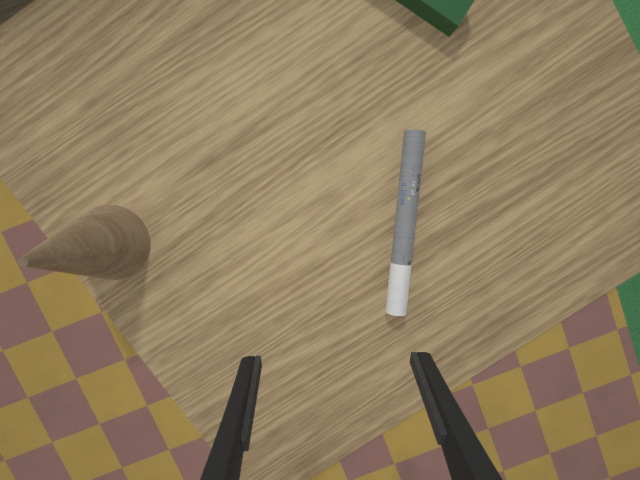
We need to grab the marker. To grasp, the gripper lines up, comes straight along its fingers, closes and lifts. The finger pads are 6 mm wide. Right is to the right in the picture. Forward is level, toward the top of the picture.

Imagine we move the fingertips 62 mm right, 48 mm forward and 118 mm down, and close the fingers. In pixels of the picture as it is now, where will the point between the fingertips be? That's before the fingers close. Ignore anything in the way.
[405, 227]

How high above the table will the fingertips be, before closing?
7 mm

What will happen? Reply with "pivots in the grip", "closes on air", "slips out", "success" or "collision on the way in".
success
